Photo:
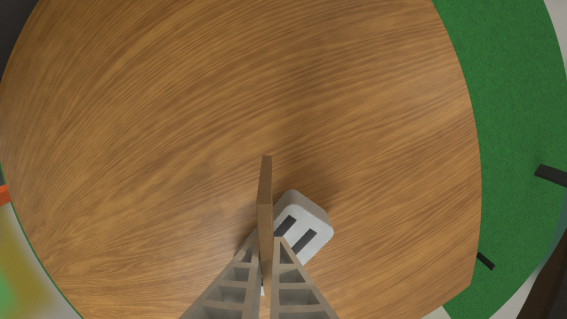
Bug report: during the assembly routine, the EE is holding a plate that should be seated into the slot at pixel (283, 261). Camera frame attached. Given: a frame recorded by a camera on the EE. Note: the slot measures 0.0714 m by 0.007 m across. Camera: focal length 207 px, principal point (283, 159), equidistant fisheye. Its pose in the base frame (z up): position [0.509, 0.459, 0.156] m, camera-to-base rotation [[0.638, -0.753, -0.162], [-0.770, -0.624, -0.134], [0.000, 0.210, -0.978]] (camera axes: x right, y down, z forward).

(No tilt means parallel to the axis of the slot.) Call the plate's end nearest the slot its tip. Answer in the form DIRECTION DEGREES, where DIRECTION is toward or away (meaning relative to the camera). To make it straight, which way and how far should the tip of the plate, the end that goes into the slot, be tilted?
away 7

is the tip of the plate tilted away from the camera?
no

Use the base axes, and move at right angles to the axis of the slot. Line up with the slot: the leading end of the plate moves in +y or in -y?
-y

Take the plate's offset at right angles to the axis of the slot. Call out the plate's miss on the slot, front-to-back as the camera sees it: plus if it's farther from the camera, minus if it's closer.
-50.3 mm

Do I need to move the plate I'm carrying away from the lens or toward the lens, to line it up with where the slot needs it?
I need to move it away from the lens.

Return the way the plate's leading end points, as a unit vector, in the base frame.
[0.07, 0.12, -0.99]

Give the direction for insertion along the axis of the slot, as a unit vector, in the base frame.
[0.00, 0.00, -1.00]

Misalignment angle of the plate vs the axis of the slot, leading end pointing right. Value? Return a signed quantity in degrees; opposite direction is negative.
-3

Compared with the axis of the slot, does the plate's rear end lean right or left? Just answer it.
right

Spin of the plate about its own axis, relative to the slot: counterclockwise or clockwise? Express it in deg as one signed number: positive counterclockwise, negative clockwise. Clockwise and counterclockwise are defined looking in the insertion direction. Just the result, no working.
37

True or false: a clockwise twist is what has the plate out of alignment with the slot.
False

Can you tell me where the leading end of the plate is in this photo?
(268, 206)

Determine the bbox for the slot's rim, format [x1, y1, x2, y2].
[255, 228, 317, 286]

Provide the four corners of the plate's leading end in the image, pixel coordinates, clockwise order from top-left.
(262, 155), (271, 155), (273, 245), (266, 245)

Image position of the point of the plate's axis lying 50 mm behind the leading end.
(267, 265)

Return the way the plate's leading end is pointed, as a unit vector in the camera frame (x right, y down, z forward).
[-0.05, -0.33, 0.94]

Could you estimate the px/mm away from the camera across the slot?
0.9

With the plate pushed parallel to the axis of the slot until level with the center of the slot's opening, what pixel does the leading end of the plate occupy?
(269, 203)
